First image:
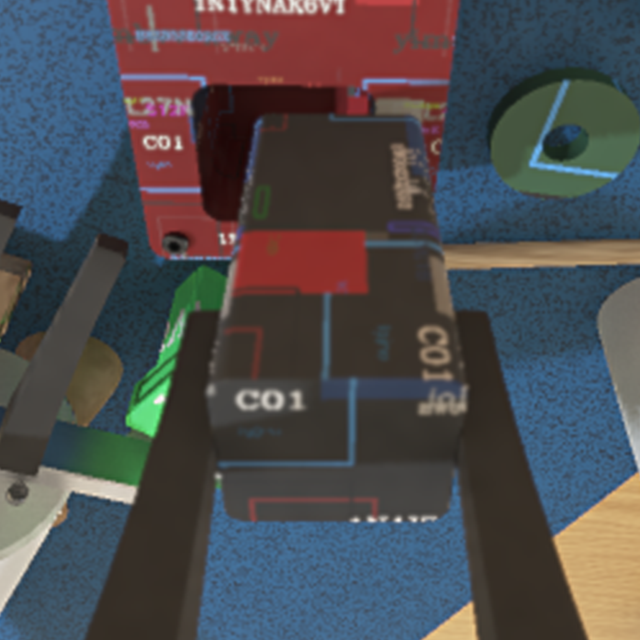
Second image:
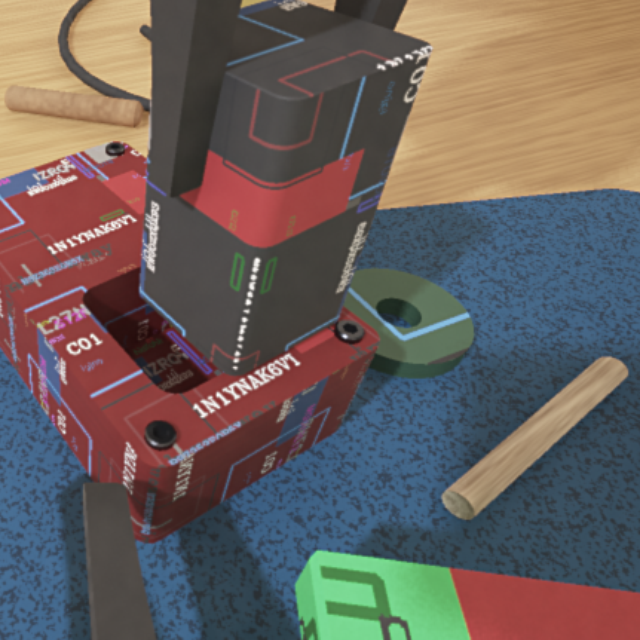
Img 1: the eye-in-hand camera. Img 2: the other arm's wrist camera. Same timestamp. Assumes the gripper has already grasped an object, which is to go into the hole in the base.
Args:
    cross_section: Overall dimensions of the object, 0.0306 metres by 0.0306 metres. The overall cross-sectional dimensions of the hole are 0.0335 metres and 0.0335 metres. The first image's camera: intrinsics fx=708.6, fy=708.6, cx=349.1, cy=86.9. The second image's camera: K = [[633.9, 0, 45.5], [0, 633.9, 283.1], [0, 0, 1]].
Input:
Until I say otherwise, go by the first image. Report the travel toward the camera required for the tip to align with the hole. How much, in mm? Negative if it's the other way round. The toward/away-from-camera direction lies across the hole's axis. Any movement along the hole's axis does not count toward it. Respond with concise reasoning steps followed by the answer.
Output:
The first image: tip at (338,179), hole at (285,158)
The second image: tip at (235,304), hole at (183,312)
Let g be the gap along the axis, d the offset away from the first image's camera, and s the offset to the right in the first image
s ≈ 10.5 mm
In the first image it looks 2.9 mm out along the axis: 0.63 g + 0.77 d - 0.05 s = 2.9
In the second image it looks 3.4 mm out along the axis: 0.71 g - 0.52 d + 0.48 s = 3.4
Solving: g = 0.6 mm, d = 4.0 mm
=> 4.0

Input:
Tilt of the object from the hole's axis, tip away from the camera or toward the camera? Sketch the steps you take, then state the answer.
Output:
If it were straight, the object would be seen about 41° from end-on
It's seen about 39° from end-on
Its rear end leans 41 - 39 = 2° toward the camera, so its tip points away from the camera
=> away

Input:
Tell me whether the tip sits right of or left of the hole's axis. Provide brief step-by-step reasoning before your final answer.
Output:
Tip at (338,179), hole at (285,158)
Gap along the axis ≈ 0.6 mm
Pushed straight in, it lands at (338,176)
Its miss has a component of 54.6 px right
Scale that way ≈ 5.21 px/mm
Offset = 54.6 / 5.21 = 10.5 mm
=> right
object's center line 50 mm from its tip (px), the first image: (337,416)
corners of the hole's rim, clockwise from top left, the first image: (188,83), (377,86), (369,224), (204,222)
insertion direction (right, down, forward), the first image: [-0.01, -0.55, 0.84]
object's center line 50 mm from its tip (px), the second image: (280,76)
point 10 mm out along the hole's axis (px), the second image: (189,277)
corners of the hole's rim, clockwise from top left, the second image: (74,294), (195,242), (301,331), (169,401)
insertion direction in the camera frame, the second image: [0.04, 0.73, 0.68]
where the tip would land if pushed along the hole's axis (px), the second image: (235,306)

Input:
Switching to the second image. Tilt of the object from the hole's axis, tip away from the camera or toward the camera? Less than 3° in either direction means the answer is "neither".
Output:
neither

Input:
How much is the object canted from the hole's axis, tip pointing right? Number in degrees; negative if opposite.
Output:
1
